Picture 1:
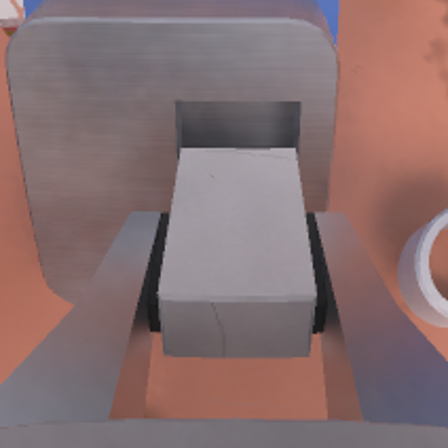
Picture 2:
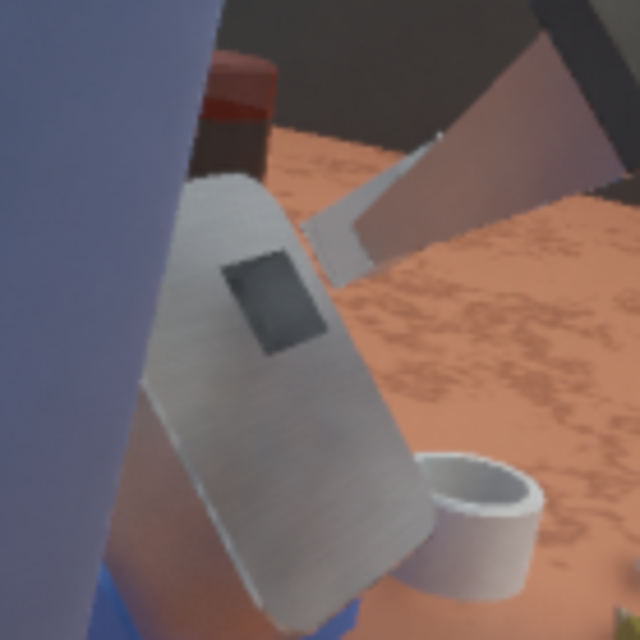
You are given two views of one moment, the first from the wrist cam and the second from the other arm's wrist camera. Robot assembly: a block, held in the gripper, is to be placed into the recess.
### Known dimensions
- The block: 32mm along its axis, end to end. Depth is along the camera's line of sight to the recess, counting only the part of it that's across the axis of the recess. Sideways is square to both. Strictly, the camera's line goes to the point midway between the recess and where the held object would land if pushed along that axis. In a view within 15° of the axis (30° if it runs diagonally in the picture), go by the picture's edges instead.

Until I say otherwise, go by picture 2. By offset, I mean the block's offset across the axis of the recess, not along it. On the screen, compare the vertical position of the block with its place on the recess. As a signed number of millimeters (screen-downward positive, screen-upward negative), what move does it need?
+1.4 mm
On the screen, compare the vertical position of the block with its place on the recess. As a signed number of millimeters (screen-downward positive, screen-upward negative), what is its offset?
-1.4 mm
